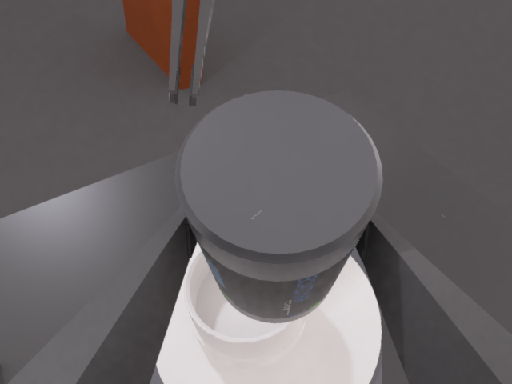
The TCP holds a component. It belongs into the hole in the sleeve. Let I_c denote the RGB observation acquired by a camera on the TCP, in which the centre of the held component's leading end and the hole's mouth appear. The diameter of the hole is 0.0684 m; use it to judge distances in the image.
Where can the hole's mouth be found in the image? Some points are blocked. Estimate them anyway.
[245, 280]
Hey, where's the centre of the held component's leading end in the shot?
[274, 261]
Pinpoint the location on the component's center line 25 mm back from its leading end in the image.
[275, 242]
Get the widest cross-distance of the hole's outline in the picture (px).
113 px
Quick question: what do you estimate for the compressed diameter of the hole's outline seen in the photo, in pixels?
102 px
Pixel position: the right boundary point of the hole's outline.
[301, 276]
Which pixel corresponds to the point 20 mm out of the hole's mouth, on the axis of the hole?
[243, 262]
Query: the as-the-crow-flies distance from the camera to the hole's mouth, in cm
22.1 cm
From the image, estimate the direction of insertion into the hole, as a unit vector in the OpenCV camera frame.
[0.03, 0.66, 0.75]
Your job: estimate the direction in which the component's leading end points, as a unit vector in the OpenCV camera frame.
[0.02, 0.49, 0.87]
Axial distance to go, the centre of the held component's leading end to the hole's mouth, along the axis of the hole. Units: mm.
39 mm
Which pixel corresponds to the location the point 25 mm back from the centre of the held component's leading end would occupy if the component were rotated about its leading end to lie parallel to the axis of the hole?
[274, 232]
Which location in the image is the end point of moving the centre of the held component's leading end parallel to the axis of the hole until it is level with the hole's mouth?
[274, 295]
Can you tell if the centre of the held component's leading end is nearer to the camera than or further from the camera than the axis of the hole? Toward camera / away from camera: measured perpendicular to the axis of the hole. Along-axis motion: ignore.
Nearer
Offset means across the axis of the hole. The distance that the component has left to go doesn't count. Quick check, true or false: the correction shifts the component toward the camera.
False
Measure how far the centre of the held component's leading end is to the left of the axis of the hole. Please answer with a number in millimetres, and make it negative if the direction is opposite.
-17
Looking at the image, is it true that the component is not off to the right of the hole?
No
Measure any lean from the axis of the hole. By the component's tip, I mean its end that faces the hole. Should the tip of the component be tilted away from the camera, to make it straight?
No
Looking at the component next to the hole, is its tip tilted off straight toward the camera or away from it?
Its tip is tilted off away from the camera.
